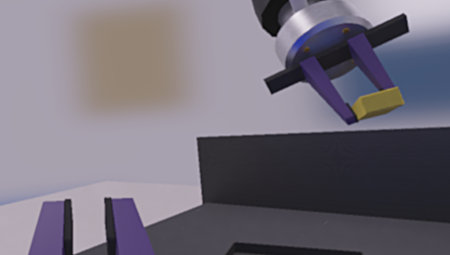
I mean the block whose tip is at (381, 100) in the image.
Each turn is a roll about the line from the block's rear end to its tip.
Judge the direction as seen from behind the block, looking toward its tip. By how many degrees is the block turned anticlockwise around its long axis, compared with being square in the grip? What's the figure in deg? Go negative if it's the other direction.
+9
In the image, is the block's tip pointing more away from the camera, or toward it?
Toward
